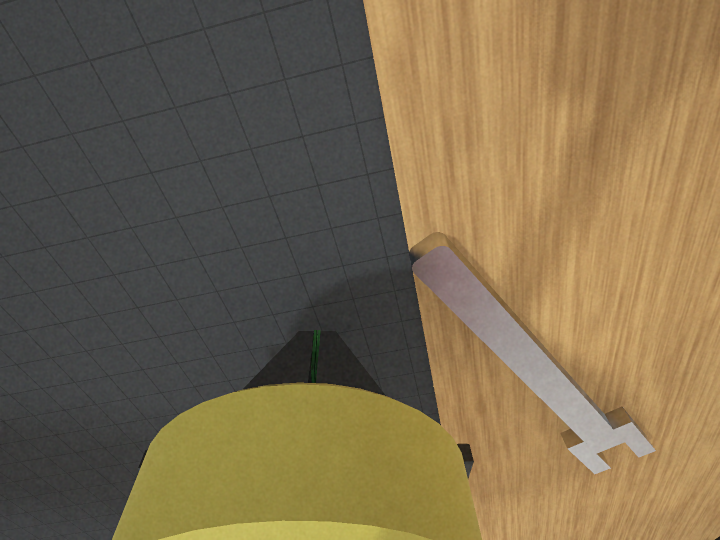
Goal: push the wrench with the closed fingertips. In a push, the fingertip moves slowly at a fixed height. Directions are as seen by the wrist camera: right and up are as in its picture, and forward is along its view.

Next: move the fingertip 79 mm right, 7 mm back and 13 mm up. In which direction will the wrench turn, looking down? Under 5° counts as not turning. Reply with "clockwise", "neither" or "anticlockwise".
clockwise
